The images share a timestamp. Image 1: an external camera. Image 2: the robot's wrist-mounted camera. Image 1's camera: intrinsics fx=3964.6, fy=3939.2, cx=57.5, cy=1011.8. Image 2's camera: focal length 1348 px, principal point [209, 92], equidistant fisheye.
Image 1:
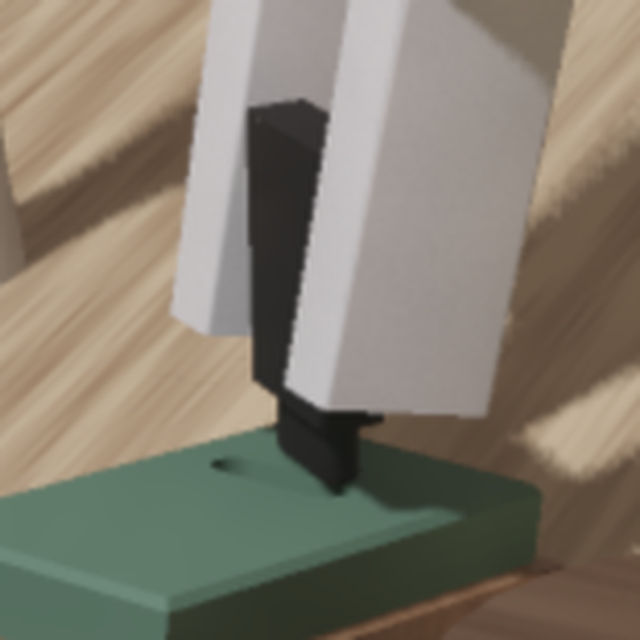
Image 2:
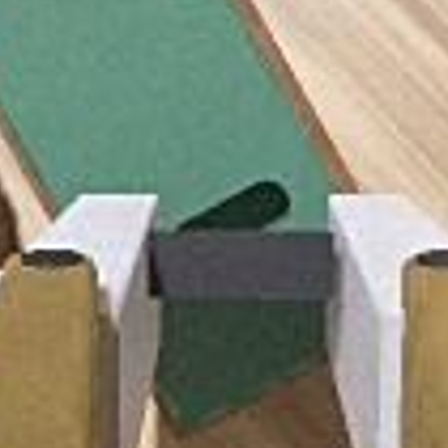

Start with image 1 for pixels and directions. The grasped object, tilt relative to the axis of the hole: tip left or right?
right

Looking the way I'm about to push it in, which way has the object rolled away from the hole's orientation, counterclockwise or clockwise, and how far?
Clockwise, 29.4°.

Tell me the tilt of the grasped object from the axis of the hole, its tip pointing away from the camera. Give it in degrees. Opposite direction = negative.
+5.9

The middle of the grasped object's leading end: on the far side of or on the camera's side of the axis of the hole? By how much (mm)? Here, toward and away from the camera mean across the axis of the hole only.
far side, 4.3 mm

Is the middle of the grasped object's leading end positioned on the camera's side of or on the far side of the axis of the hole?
far side

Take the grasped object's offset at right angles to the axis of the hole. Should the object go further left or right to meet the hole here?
left

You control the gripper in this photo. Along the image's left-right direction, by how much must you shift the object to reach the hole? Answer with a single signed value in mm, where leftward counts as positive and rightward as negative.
+3.5 mm

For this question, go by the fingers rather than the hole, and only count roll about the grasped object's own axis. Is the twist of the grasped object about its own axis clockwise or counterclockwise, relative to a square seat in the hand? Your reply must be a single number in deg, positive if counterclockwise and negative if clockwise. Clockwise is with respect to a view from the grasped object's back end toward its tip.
-0.2
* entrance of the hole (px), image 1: [280, 477]
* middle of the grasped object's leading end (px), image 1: [318, 462]
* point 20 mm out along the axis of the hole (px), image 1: [300, 273]
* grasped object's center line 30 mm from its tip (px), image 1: [313, 162]
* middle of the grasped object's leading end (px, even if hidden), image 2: [249, 268]
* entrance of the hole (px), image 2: [230, 224]
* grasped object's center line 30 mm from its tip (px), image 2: [241, 265]
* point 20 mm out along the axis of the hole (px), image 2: [230, 244]
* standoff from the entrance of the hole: 0.6 mm
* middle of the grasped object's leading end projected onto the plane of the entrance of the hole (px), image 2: [249, 267]
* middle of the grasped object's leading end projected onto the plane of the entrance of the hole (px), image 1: [317, 468]
